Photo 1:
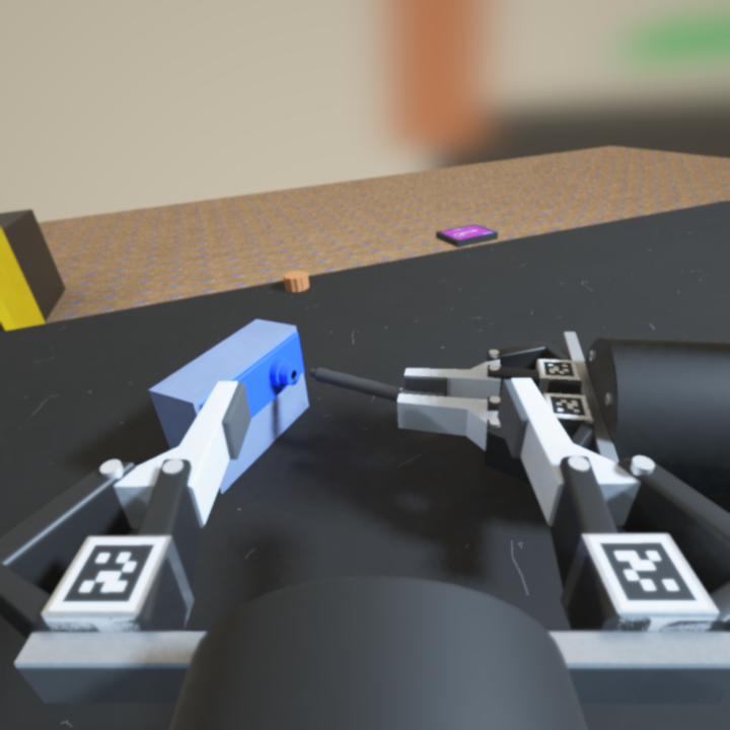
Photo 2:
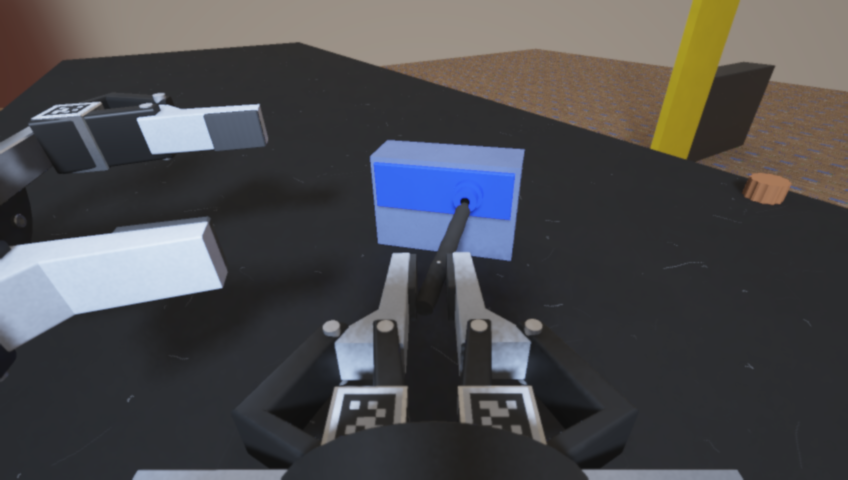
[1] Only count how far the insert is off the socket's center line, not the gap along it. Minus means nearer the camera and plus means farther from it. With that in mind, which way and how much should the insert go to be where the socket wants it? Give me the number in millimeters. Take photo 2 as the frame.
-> +3 mm
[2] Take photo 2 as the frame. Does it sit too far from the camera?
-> No.
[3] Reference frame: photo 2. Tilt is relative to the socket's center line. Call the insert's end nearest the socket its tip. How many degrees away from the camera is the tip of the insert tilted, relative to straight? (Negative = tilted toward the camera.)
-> -2°
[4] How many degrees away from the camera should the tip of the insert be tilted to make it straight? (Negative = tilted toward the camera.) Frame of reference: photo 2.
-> 2°
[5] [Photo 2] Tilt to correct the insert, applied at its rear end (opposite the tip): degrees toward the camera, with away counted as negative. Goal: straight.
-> 2°
